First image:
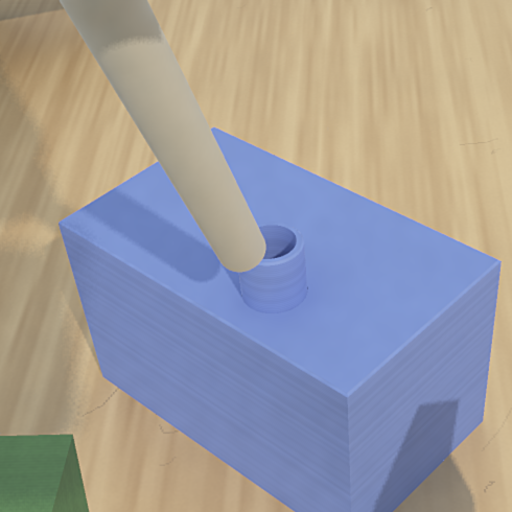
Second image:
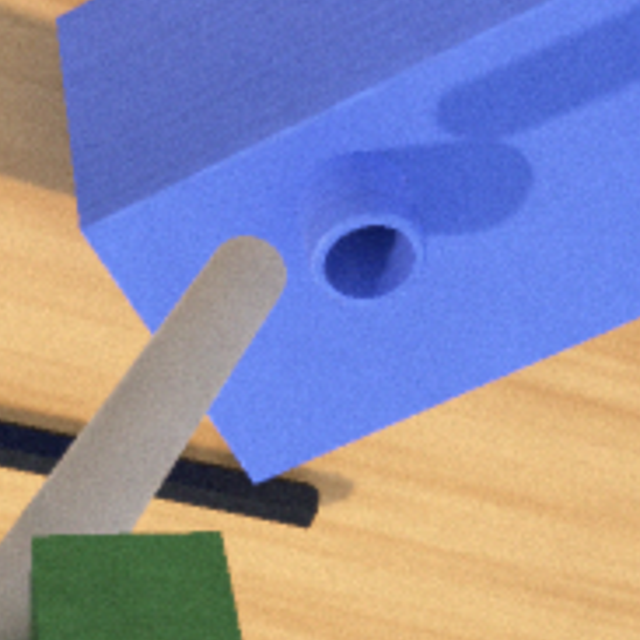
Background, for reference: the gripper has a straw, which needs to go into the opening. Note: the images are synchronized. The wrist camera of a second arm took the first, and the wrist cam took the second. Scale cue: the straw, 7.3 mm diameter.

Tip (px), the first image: (241, 249)
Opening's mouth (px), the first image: (269, 241)
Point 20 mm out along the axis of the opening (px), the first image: (258, 137)
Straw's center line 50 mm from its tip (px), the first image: (123, 35)
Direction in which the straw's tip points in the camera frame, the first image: [0.18, 0.30, 0.94]
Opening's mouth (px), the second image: (369, 262)
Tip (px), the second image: (248, 273)
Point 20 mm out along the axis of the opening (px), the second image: (405, 393)
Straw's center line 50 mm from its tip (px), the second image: (85, 509)
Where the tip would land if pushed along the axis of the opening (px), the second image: (233, 203)
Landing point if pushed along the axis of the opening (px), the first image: (248, 305)
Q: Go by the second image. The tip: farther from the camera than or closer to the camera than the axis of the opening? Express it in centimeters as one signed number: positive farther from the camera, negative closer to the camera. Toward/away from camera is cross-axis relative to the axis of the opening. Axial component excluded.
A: -1.12
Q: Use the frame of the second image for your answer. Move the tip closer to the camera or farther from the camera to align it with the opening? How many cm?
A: Farther, 1.12 cm
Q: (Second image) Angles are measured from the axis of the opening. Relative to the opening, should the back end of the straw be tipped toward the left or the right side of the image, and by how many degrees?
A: Toward the right side, 17 degrees
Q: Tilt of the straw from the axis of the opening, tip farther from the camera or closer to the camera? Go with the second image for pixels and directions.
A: Farther
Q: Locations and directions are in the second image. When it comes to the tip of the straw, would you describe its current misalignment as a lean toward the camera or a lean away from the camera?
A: Away
